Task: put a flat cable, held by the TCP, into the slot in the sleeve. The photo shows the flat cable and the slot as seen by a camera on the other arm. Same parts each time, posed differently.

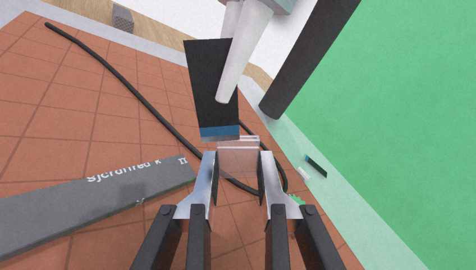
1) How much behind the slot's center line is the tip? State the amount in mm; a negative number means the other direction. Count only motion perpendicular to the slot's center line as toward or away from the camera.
-4.9
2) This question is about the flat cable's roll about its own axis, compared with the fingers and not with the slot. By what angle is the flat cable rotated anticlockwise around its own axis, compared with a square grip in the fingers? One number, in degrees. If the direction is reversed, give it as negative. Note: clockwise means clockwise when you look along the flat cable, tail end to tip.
-24
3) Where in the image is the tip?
(220, 140)
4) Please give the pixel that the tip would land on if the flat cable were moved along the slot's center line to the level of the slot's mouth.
(221, 143)
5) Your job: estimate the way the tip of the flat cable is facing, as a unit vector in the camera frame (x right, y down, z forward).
[0.04, 0.85, 0.53]
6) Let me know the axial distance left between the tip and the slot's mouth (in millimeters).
1.7 mm

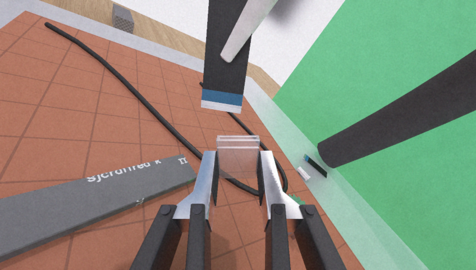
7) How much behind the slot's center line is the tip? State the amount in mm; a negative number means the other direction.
-0.7
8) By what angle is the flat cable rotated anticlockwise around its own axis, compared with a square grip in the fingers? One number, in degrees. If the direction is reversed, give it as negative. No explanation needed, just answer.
-1
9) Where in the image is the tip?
(220, 110)
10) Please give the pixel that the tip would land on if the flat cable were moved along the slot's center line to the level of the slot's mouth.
(222, 138)
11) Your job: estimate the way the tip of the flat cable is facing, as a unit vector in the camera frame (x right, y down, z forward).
[-0.14, 0.95, 0.29]
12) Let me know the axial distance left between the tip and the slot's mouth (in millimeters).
19.7 mm

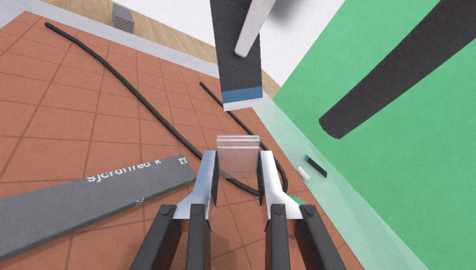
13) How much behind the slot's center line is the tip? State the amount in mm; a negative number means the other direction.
-2.1
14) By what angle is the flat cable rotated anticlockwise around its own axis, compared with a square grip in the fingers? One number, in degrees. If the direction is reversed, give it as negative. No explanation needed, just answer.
+20
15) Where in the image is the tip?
(243, 107)
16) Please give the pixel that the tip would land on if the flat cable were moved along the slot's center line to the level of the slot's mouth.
(243, 139)
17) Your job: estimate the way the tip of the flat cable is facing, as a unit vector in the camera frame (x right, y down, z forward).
[0.10, 0.94, 0.34]
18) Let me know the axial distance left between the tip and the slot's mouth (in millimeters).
21.6 mm
